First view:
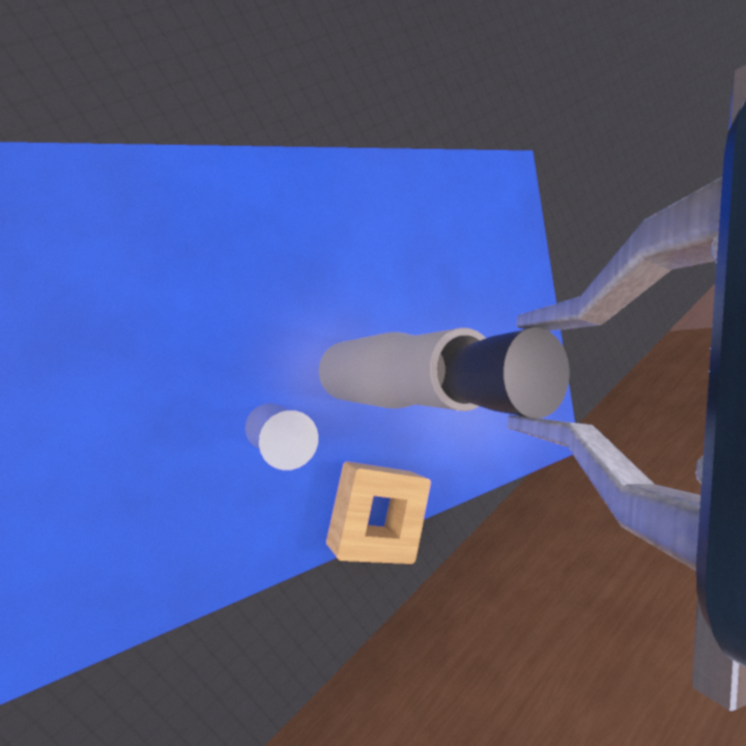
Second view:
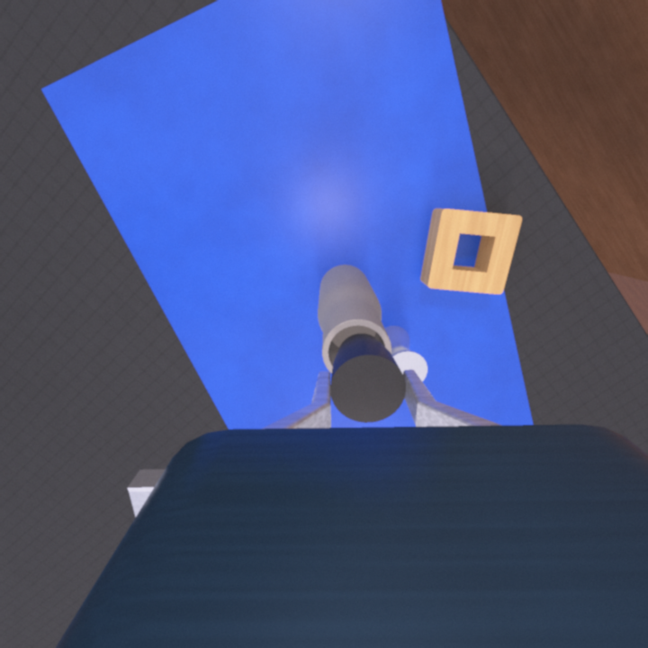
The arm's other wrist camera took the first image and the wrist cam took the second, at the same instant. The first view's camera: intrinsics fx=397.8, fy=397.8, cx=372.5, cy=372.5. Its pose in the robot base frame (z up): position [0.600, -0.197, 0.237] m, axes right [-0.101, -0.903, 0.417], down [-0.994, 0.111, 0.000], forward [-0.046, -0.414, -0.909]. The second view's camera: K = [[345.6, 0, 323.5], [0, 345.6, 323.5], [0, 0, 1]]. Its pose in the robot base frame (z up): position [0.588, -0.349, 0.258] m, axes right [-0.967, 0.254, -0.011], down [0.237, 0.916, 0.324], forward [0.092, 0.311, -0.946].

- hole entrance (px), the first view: (465, 369)
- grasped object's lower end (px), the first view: (467, 373)
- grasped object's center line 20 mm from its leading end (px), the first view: (509, 373)
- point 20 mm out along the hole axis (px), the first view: (505, 369)
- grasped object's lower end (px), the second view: (360, 355)
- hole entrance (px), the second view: (356, 352)
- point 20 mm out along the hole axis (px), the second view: (361, 373)
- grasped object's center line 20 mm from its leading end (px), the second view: (365, 375)
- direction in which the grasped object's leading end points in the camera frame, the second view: [0.02, -0.30, 0.95]
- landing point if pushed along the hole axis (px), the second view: (360, 353)
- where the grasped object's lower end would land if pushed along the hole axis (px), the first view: (464, 373)
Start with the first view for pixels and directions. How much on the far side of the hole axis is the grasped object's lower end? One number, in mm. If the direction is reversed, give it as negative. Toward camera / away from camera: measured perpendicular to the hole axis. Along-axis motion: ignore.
-0.5
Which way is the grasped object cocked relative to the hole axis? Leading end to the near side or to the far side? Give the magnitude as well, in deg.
1.3° to the near side
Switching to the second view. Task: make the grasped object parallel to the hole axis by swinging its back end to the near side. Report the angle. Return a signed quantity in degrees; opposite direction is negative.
-1.4
